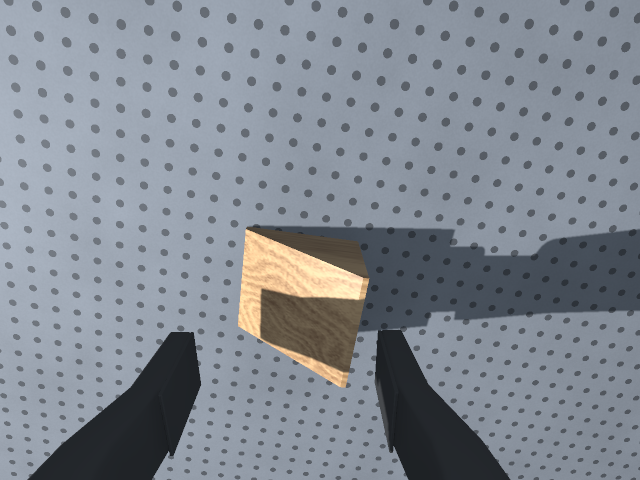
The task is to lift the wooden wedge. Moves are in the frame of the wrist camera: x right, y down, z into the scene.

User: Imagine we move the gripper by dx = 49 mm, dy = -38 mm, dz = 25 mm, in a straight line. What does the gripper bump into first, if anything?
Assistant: The wooden wedge

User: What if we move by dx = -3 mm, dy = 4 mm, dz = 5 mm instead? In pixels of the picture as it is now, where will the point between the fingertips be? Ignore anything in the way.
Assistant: (279, 364)

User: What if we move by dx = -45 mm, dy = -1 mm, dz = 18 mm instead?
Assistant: (179, 340)

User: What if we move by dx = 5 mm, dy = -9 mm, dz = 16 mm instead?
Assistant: (302, 323)

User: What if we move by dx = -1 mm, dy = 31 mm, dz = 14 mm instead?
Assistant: (286, 427)

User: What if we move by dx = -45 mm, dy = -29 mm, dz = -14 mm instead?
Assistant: (143, 281)

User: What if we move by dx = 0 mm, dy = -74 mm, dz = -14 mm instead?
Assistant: (283, 136)

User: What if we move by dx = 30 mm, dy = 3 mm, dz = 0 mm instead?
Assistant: (370, 366)
